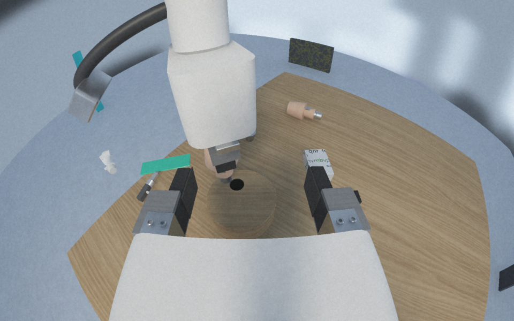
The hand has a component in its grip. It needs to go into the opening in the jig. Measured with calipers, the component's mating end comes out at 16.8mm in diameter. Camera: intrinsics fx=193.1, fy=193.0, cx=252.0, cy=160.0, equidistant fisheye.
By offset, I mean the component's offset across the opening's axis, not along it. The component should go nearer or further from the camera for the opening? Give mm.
Nearer, 8 mm.
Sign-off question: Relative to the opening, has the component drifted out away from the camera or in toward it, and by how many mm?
Out away from the camera, 8 mm
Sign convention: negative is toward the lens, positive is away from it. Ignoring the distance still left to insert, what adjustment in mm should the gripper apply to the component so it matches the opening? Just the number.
-8
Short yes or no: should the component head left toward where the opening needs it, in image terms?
No
